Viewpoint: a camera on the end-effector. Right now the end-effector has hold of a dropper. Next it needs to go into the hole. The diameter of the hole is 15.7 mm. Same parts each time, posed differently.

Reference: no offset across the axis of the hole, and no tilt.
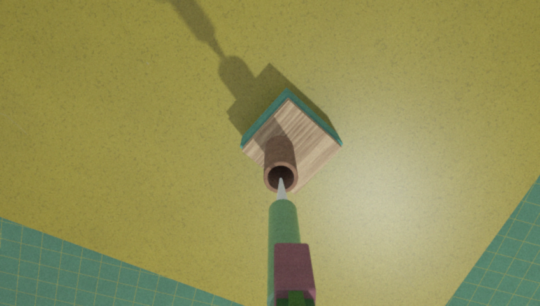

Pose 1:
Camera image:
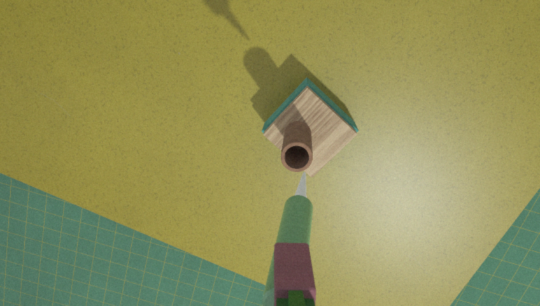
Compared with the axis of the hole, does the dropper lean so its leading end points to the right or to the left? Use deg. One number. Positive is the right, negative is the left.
4

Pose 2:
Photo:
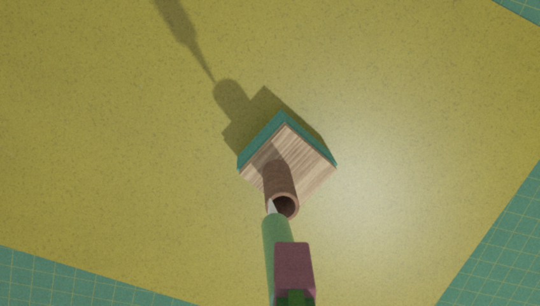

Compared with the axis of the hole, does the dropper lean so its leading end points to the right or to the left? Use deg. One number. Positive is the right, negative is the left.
-2

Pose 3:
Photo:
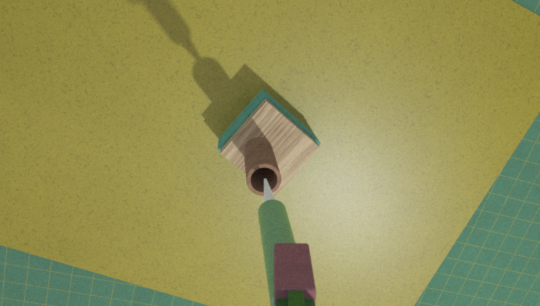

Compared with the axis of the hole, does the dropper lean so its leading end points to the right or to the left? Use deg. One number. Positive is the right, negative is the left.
0

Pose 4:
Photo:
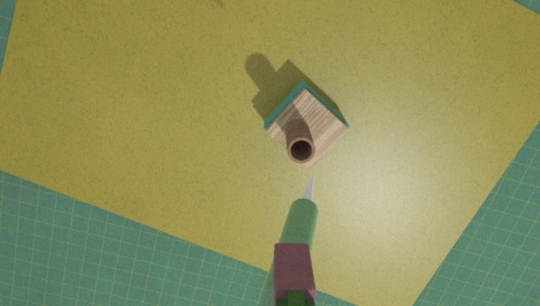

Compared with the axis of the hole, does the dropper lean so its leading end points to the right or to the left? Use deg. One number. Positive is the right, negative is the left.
11

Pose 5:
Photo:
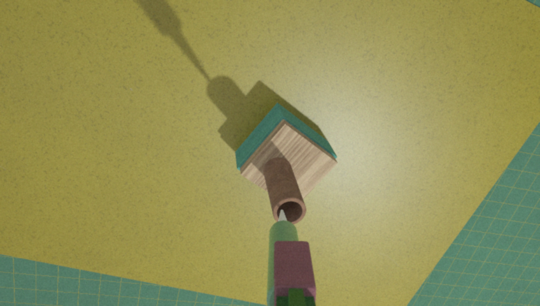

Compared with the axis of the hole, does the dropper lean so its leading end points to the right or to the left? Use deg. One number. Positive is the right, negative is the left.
3
